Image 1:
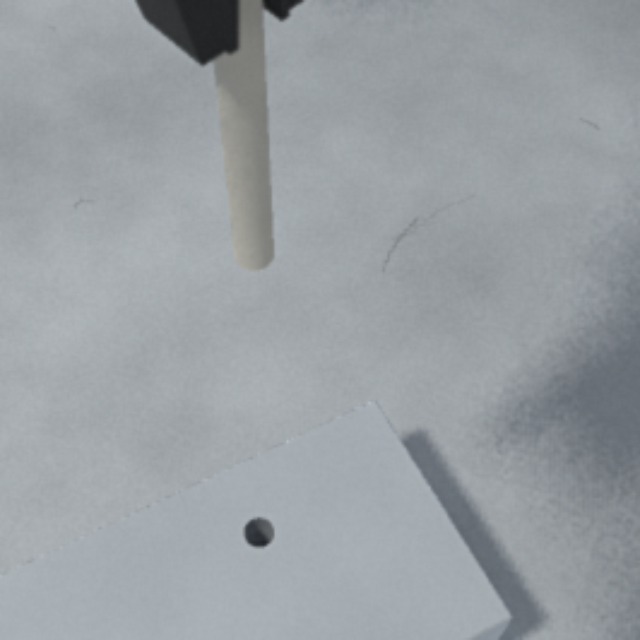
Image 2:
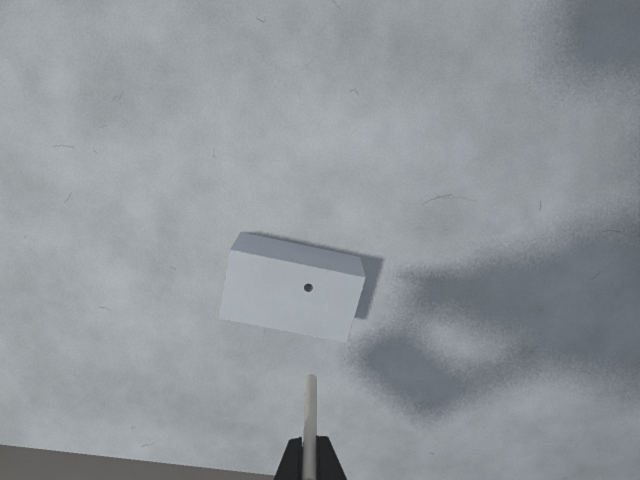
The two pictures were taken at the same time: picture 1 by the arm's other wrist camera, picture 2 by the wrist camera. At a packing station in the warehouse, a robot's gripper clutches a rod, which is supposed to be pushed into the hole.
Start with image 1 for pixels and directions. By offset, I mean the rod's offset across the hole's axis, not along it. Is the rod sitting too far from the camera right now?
Yes

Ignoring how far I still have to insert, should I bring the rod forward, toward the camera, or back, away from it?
I should bring it forward.

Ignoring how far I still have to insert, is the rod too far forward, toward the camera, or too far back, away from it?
It's too far back.

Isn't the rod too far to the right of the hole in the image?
Yes

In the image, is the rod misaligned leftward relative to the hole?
No

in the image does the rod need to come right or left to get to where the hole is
left
